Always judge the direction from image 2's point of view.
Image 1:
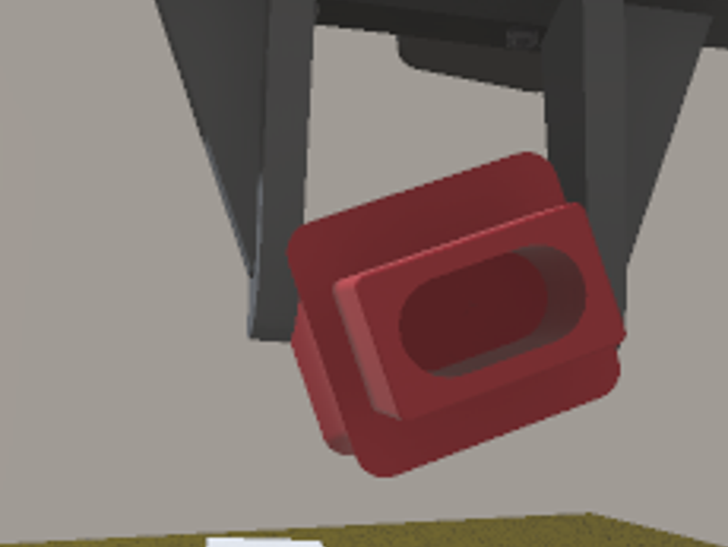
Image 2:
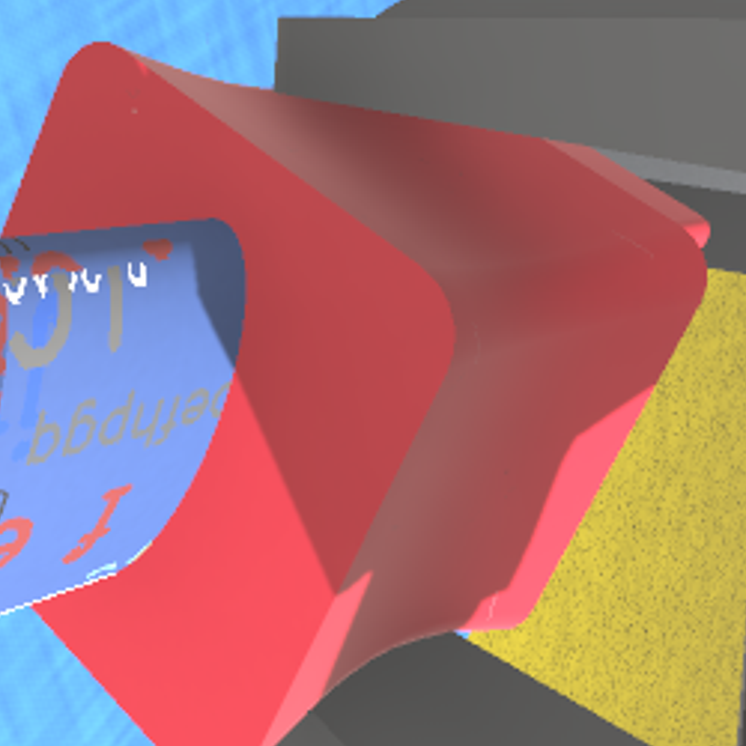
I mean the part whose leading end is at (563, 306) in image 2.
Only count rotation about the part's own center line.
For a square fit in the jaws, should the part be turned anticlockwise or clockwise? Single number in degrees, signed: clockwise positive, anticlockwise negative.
-24

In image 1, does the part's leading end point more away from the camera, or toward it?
Toward
